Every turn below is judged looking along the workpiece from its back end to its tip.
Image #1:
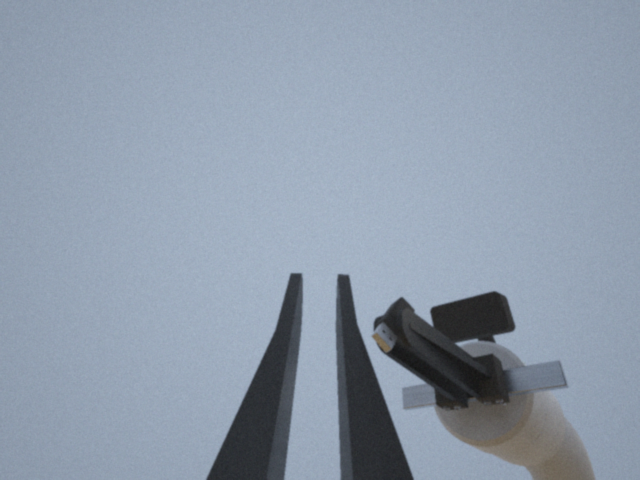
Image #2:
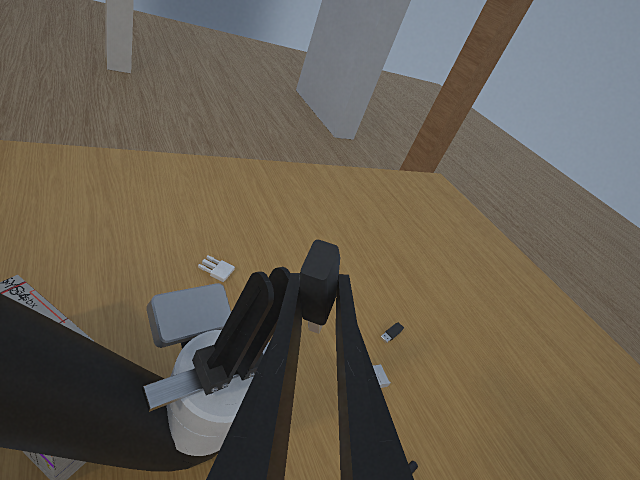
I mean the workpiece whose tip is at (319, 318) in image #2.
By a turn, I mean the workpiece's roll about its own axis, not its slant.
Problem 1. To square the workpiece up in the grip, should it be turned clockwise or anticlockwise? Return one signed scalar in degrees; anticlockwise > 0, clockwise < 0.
19
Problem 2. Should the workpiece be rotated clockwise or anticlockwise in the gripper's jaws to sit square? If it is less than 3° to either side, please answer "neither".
anticlockwise
